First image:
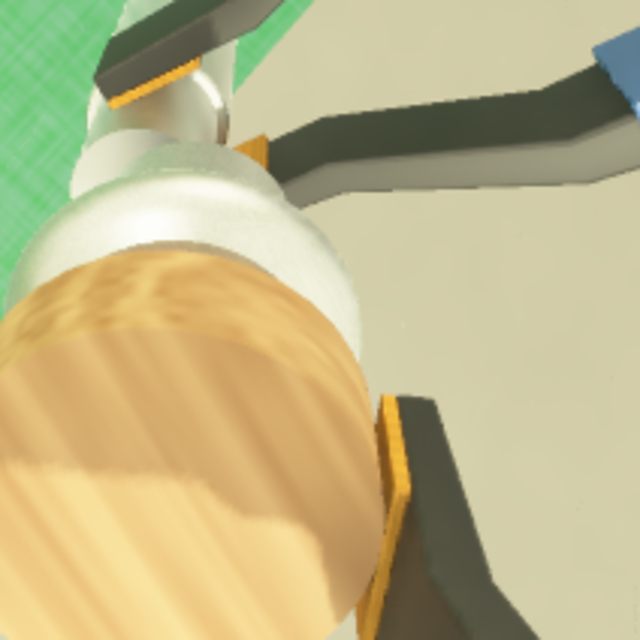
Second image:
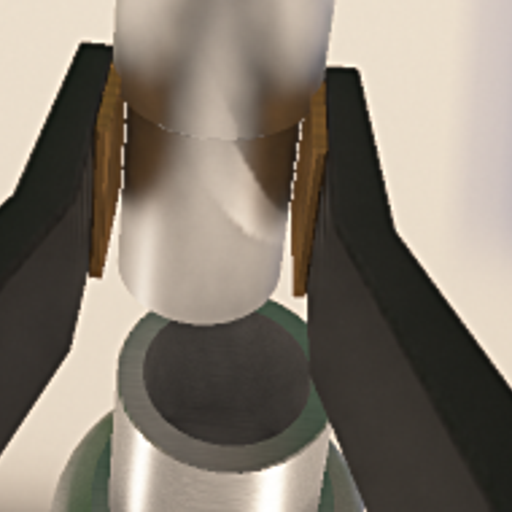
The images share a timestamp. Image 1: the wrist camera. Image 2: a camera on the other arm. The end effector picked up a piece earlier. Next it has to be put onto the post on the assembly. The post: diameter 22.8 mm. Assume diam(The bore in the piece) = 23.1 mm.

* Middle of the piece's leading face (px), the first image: (195, 230)
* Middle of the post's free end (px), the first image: (140, 193)
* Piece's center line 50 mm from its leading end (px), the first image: (170, 423)
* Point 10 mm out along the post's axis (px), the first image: (134, 220)
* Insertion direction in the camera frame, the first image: [0.03, -0.39, 0.92]
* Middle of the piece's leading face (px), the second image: (227, 371)
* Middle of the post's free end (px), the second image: (199, 260)
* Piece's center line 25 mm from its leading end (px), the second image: (212, 496)
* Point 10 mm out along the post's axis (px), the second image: (194, 314)
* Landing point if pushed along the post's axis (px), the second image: (234, 308)
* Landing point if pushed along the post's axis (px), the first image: (199, 199)

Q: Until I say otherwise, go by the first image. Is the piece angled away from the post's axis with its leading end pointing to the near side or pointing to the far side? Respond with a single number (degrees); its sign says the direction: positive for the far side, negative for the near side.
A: 0.0

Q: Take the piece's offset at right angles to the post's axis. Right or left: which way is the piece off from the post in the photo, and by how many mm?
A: Right, 9.6 mm

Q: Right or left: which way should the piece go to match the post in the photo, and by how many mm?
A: Left, 9.6 mm

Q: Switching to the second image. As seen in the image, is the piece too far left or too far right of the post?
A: Too far right

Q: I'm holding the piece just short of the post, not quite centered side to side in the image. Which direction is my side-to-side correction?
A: Leftward.
